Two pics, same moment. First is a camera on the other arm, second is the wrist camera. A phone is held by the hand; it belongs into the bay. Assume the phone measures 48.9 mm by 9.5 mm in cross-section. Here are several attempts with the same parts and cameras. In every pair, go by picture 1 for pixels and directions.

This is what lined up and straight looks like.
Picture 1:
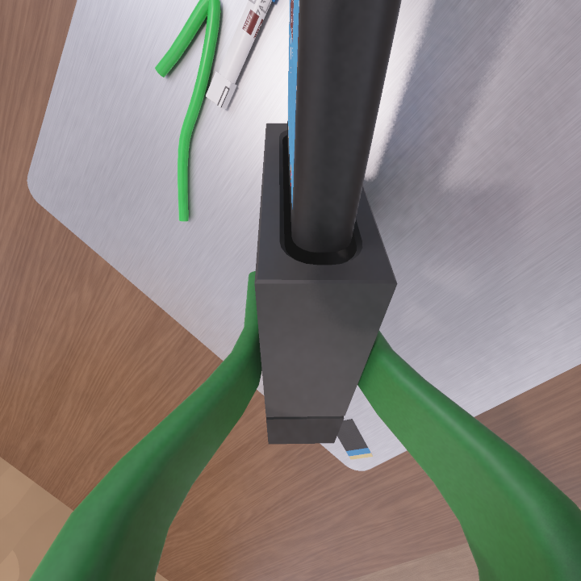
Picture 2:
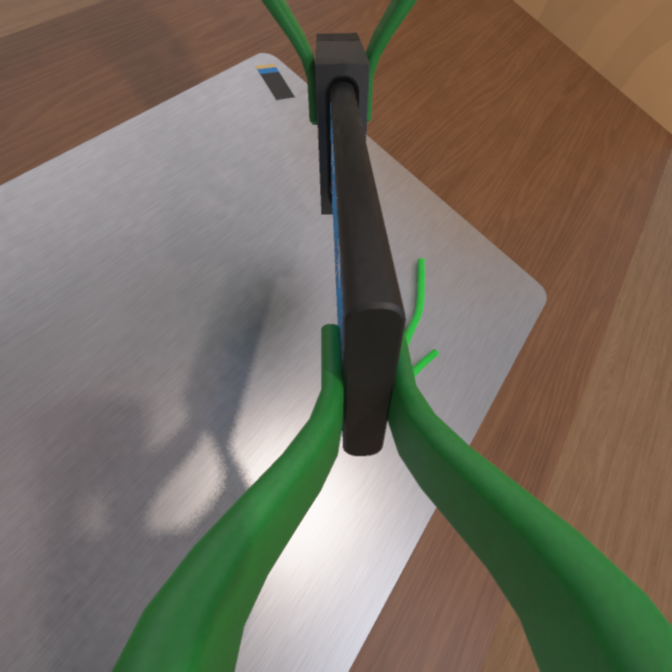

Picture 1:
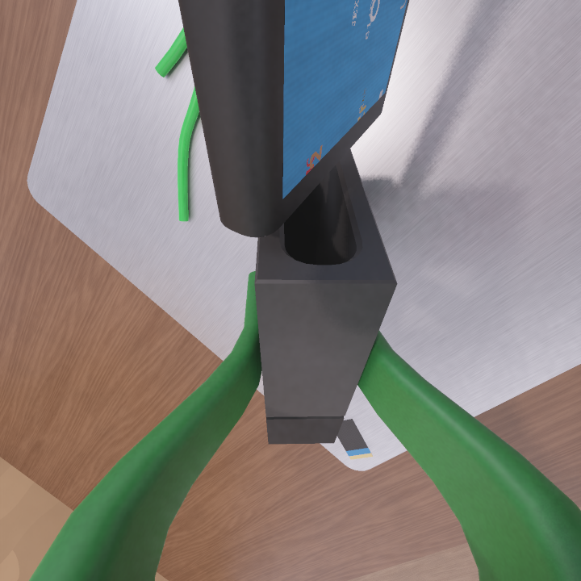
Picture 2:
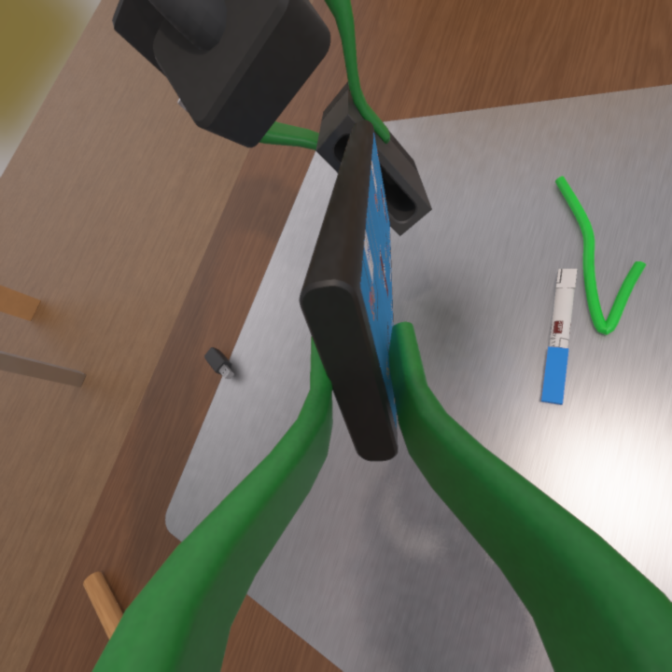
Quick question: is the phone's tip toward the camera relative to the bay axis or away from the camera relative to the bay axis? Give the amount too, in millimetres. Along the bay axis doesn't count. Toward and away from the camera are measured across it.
4.1 mm toward
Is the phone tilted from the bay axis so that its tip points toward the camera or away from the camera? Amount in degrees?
6 degrees away
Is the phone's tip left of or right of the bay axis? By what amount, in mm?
0.2 mm right
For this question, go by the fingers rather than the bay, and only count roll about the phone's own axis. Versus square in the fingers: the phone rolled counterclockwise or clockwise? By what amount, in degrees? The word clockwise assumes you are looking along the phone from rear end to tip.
14 degrees counterclockwise
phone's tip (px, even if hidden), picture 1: x=315, y=156
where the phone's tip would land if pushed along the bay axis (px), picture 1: x=312, y=188

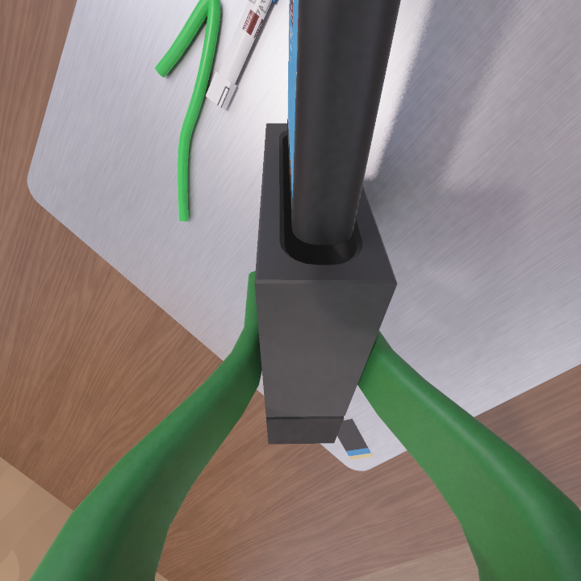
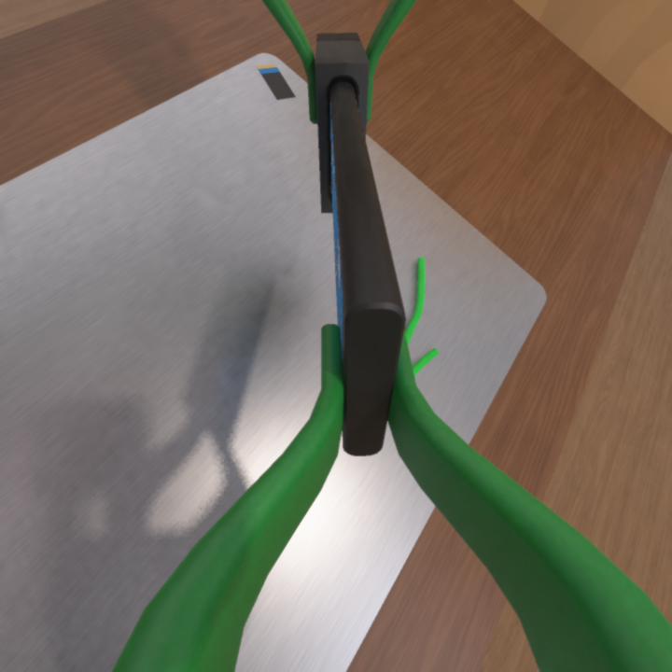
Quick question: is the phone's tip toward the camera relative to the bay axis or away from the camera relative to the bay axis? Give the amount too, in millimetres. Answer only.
0.0 mm
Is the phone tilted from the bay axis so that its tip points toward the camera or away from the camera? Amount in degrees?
0 degrees
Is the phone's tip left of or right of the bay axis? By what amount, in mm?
0.0 mm
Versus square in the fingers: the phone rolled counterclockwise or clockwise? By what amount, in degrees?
0 degrees
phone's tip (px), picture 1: x=312, y=170
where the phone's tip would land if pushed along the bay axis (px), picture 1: x=312, y=178

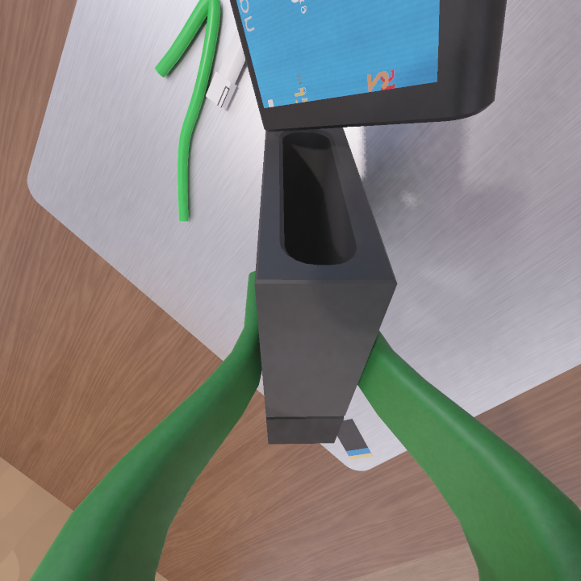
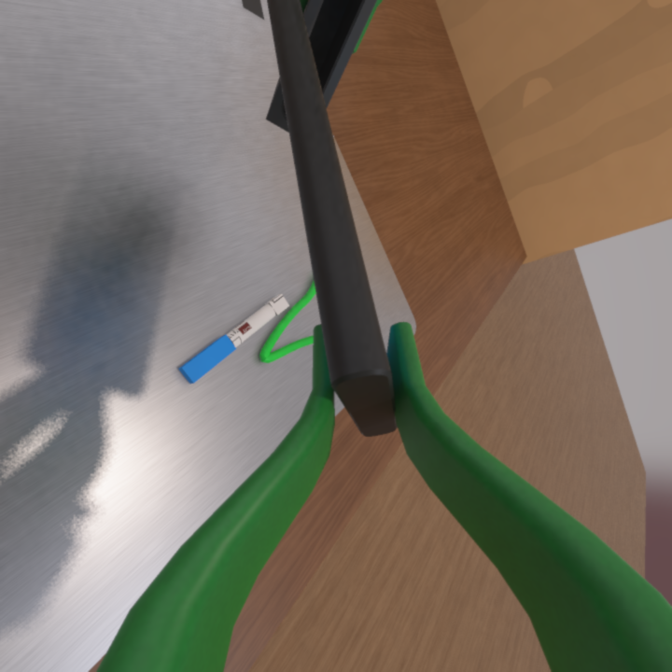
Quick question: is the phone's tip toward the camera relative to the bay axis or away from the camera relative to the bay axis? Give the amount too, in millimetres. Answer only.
4.9 mm away
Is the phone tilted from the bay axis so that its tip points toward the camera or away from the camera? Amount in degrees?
9 degrees toward
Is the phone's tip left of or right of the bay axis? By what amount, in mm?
6.2 mm right
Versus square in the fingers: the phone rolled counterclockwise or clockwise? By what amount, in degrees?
10 degrees counterclockwise
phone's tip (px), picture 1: x=350, y=120
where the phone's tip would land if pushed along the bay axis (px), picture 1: x=343, y=169

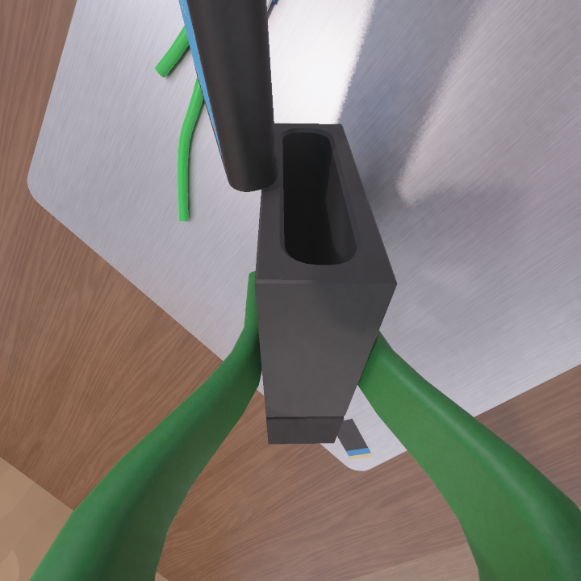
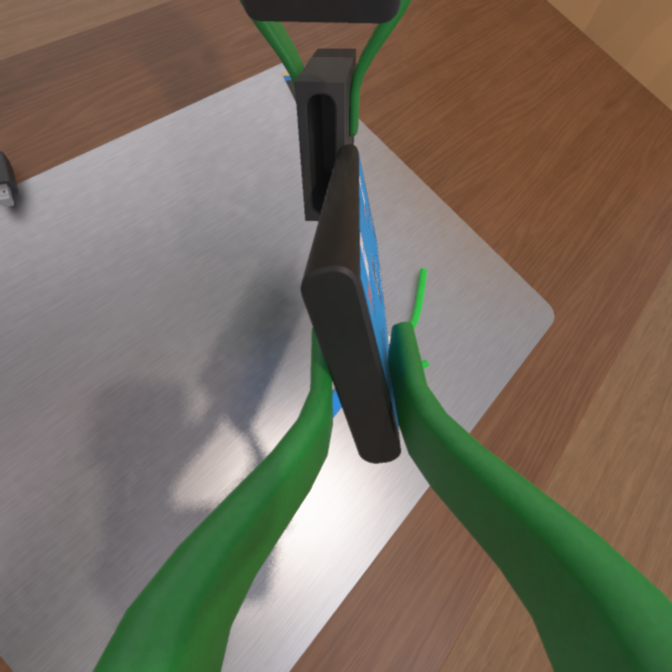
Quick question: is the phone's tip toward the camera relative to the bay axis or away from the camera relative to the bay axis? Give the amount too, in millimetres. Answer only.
16.2 mm away
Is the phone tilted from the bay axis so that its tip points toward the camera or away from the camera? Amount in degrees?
11 degrees away
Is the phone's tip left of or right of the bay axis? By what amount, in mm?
16.8 mm left
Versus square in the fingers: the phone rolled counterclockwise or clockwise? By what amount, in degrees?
14 degrees counterclockwise
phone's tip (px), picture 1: x=232, y=121
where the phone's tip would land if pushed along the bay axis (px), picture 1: x=234, y=144

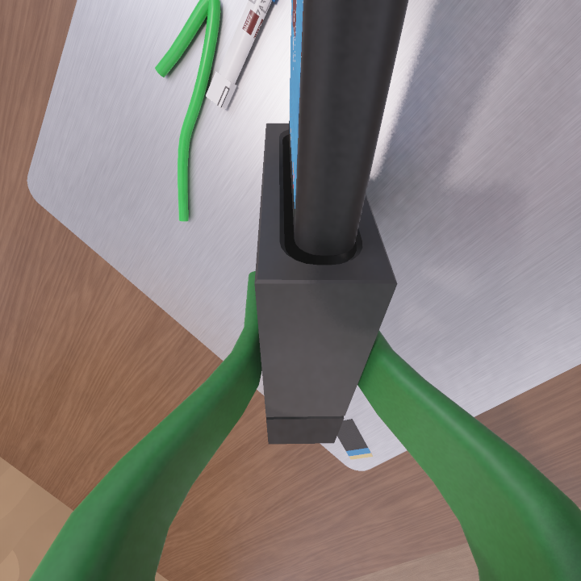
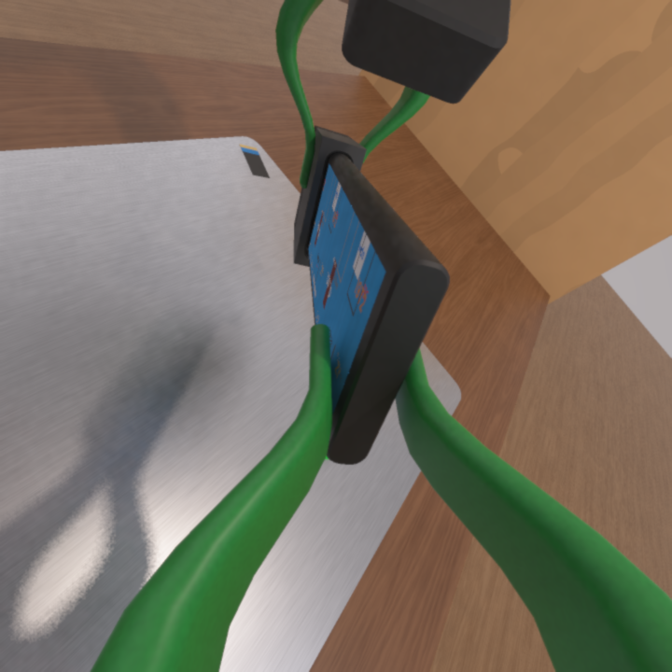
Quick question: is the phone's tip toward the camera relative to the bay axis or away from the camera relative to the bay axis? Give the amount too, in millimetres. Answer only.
1.0 mm toward
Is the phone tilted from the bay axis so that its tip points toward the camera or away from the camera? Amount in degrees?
0 degrees
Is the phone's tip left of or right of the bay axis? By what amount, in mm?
0.5 mm right
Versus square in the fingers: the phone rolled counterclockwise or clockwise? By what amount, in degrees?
17 degrees clockwise
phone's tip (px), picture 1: x=314, y=178
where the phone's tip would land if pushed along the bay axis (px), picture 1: x=314, y=180
